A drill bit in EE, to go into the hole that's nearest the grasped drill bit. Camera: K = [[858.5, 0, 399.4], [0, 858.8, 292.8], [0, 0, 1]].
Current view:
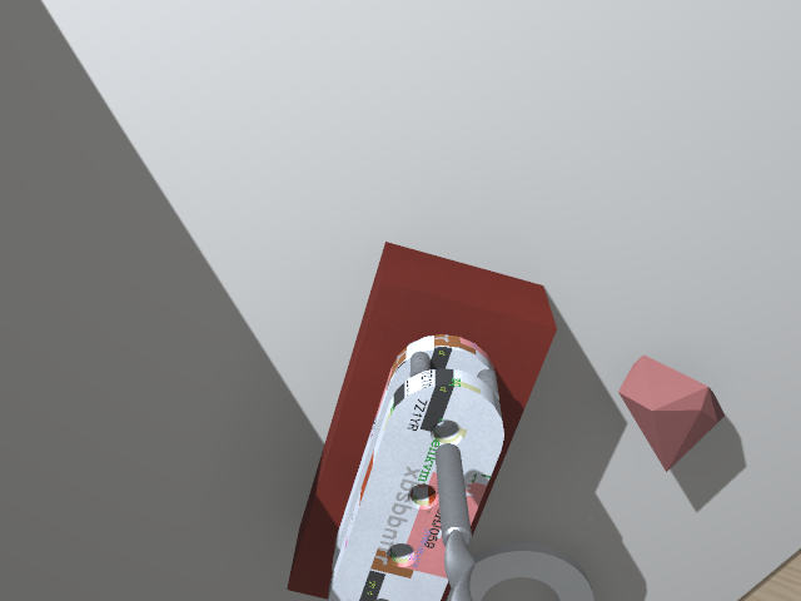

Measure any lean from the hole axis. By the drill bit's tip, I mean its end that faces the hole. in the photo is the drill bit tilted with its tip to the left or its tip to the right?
left

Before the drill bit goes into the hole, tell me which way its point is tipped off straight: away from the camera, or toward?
Away

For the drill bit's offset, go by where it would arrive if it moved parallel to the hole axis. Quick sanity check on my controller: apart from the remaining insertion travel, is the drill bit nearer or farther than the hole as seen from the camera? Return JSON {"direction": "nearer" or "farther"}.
{"direction": "farther"}
